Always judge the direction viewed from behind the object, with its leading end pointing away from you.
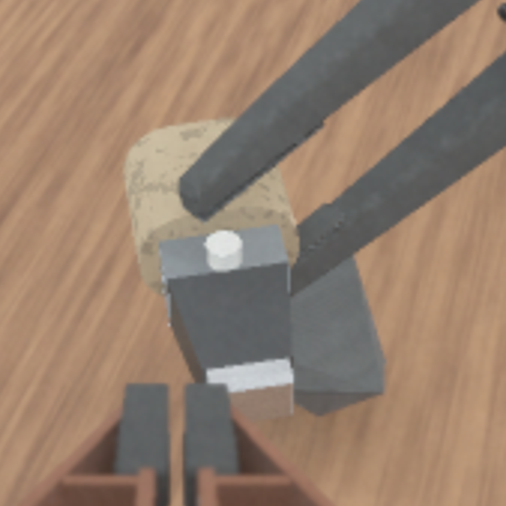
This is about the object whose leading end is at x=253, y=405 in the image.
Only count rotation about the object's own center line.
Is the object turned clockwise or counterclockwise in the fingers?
counterclockwise
